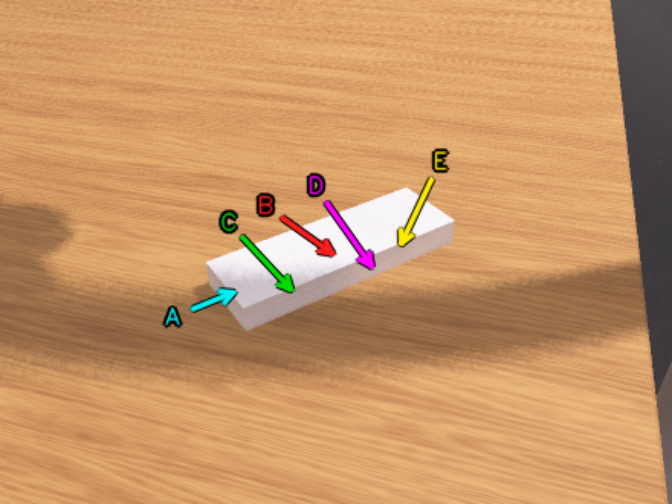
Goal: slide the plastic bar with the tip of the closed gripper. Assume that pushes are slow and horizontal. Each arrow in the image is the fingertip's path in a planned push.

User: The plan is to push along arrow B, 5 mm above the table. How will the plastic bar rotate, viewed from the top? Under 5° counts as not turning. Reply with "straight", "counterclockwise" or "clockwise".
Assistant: straight
